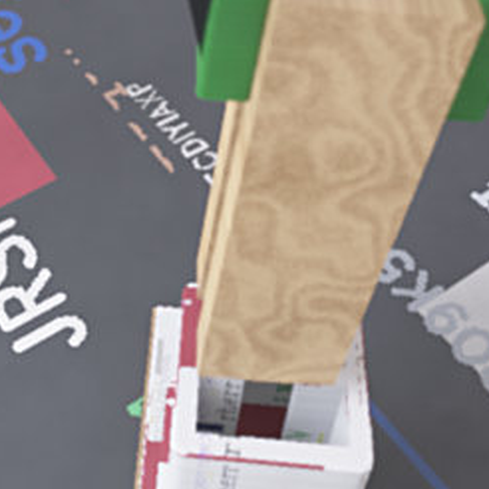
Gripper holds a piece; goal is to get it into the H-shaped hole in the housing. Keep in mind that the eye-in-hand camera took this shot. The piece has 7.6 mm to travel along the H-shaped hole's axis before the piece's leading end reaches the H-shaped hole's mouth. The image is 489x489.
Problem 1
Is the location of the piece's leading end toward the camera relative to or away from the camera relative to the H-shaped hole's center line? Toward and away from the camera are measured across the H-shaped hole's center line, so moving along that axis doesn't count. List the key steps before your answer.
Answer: Tip at (262, 320), H-shaped hole at (272, 369)
Gap along the axis ≈ 7.6 mm
Pushed straight in, it lands at (258, 344)
Its miss has a component of 20.9 px away from the camera
Scale that way ≈ 5.11 px/mm
Offset = 20.9 / 5.11 = 4.1 mm
Answer: Away

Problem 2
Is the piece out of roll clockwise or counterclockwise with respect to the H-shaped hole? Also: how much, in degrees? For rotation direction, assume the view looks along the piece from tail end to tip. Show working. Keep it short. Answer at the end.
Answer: Across its tip, its midline runs from (197, 315) to (327, 325)
Matched to the H-shaped hole, that would run from (197, 312) to (327, 328)
So it's rolled about 3° counterclockwise
Answer: Counterclockwise, 3 deg

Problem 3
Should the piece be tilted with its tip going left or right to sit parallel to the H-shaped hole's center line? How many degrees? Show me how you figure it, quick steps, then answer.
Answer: Tip at (262, 320)
50 mm back along its center line: (320, 118)
If it were straight, that would be at (299, 114)
The difference has a component of 21.3 px right
At about 7.46 px/mm, that's 21.3 / 7.46 = 2.9 mm
Its tail end leans asin(2.9 / 50) = 3° that way, so its tip points left
Answer: Right, 3 deg

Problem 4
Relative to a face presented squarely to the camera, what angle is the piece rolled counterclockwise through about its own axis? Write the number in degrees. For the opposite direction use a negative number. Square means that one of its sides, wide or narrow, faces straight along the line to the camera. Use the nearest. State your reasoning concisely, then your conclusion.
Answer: Across its tip, its midline runs from (197, 315) to (327, 325)
Square to the camera, that would run from (200, 299) to (326, 341)
So it's rolled about 17° counterclockwise
Answer: 17

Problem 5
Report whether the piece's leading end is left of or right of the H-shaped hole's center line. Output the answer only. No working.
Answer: Left

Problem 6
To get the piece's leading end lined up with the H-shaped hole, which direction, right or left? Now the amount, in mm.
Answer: Right, 3.2 mm

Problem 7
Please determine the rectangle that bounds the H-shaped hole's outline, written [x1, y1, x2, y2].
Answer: [195, 299, 348, 447]

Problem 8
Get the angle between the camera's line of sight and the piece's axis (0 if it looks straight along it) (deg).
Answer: 34 deg

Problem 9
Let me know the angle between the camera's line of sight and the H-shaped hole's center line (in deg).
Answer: 31 deg

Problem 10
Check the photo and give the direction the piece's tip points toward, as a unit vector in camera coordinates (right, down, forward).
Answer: [-0.09, 0.74, 0.67]

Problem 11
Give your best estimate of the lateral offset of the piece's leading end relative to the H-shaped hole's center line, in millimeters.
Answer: 5.2 mm
